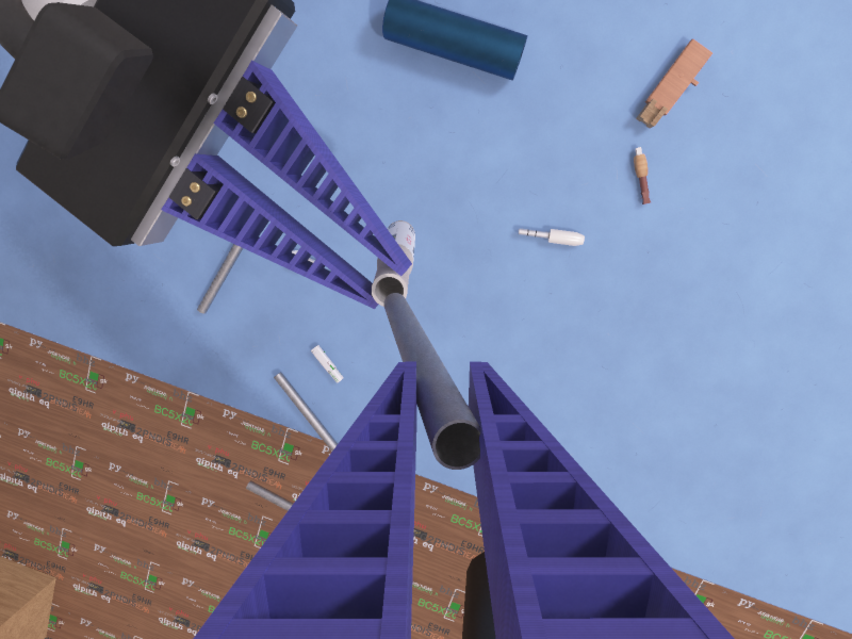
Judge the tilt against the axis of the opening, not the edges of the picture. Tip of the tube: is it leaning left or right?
Left.
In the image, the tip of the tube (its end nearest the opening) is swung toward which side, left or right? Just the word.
left
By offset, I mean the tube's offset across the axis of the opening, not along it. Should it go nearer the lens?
Yes
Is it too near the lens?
No
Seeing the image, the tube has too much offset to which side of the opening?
The right
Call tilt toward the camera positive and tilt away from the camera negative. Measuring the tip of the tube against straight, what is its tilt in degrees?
-10°
